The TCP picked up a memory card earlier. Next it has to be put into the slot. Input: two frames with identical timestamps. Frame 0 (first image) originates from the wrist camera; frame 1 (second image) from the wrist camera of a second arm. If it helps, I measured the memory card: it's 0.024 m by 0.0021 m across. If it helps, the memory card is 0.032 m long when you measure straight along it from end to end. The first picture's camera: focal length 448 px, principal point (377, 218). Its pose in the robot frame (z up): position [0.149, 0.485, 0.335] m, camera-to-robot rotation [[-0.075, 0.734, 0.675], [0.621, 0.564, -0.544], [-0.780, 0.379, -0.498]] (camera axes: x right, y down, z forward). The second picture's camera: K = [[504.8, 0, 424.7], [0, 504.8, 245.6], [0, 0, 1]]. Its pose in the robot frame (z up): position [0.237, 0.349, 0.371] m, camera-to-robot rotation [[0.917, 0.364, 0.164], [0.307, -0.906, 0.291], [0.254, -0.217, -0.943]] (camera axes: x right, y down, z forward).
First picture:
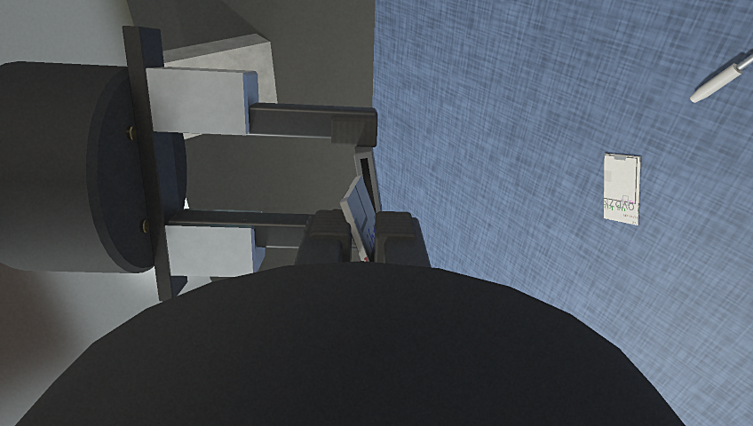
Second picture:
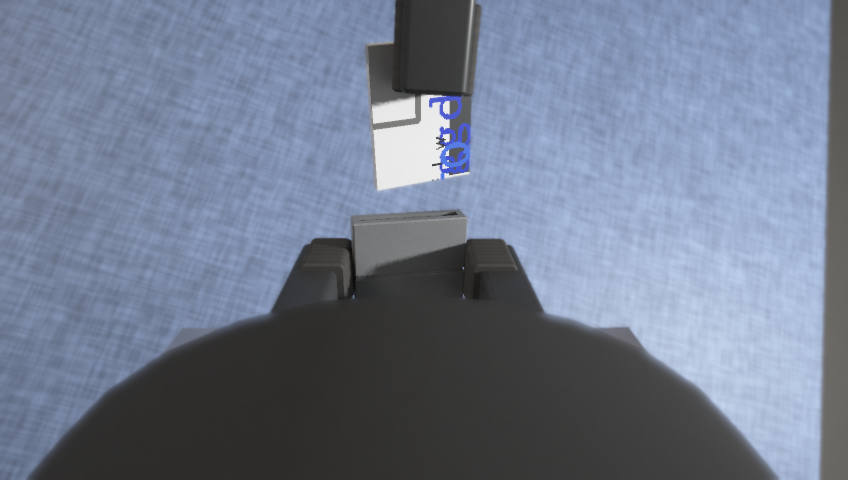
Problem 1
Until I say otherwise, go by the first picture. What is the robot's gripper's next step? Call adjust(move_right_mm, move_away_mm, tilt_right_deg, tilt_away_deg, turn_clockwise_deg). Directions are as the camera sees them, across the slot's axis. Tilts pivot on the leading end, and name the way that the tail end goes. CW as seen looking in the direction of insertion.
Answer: adjust(-0.3, -3.4, 7, 2, 11)
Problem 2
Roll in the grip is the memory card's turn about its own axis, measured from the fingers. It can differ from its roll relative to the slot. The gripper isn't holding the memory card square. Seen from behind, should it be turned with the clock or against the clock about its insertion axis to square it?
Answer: It should be turned with the clock.
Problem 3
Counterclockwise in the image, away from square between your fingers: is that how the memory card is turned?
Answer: Yes
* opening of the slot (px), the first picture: (369, 191)
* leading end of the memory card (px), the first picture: (370, 208)
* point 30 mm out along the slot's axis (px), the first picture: (369, 221)
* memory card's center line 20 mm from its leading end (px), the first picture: (363, 227)
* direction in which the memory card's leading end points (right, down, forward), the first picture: [0.09, -0.31, 0.95]
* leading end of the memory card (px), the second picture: (423, 181)
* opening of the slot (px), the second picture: (409, 216)
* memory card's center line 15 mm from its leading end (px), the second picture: (422, 119)
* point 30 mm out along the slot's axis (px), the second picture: (410, 90)
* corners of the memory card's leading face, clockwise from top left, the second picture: (374, 188), (465, 171), (469, 174), (377, 191)
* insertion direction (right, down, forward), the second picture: [-0.02, 0.92, 0.40]
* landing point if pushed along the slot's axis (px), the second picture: (422, 215)
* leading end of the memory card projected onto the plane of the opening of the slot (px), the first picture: (370, 200)
